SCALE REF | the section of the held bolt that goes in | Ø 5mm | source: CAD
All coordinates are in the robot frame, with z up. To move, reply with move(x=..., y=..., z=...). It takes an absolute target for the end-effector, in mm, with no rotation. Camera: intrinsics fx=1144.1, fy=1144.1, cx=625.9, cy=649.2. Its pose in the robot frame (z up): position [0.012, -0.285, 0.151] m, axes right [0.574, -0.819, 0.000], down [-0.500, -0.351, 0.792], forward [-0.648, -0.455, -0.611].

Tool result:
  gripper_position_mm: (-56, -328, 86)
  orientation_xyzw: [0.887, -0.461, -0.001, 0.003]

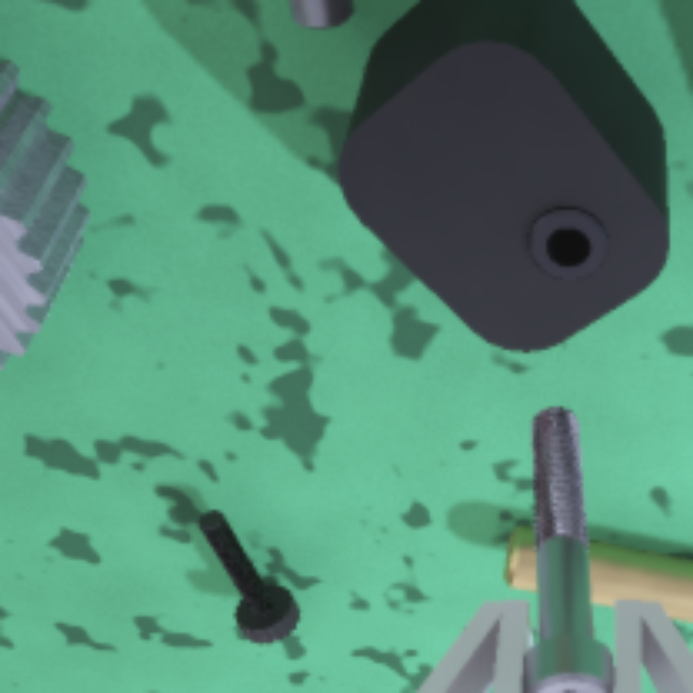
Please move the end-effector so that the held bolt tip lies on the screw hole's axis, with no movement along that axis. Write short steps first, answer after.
Now at (-56, -328, 86)
Move by (-3, -2, 0)
x: -56 - 3 = -59
y: -328 - 2 = -330
z: 86 + 0 = 86
Final answer: move(x=-59, y=-330, z=86)
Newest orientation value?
[0.887, -0.461, -0.001, 0.003]
